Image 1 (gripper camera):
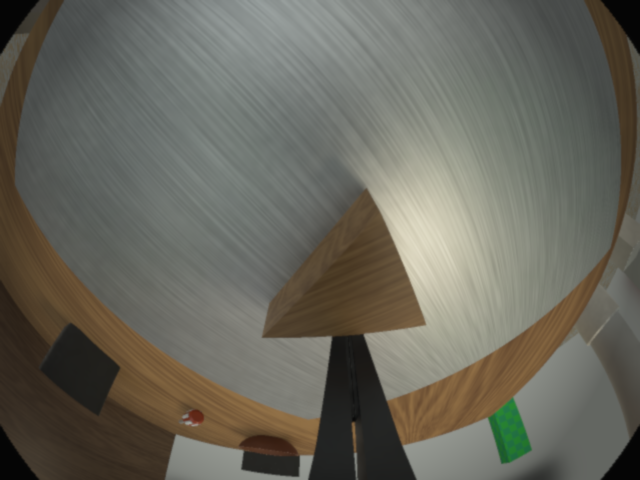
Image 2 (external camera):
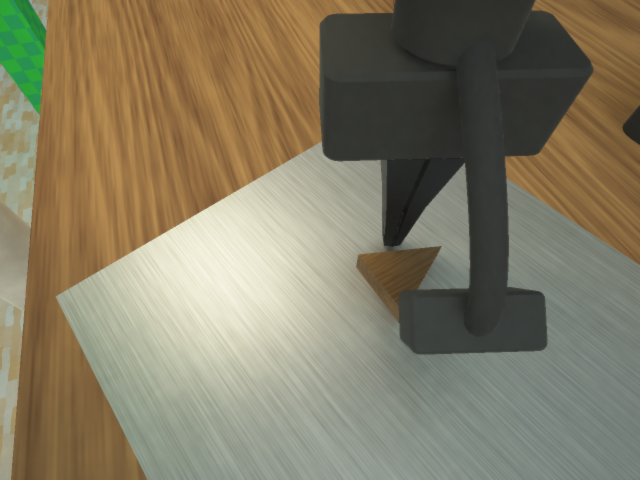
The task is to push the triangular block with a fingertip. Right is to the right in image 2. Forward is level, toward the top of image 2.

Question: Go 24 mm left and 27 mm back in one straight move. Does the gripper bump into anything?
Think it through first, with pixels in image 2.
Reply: Path of the gripper's tip: [390, 240] to [361, 271]
Height above the table: 5 mm to 5 mm
After 16 mm, a finger hits the triangular block at [392, 251].
Answer: Yes.
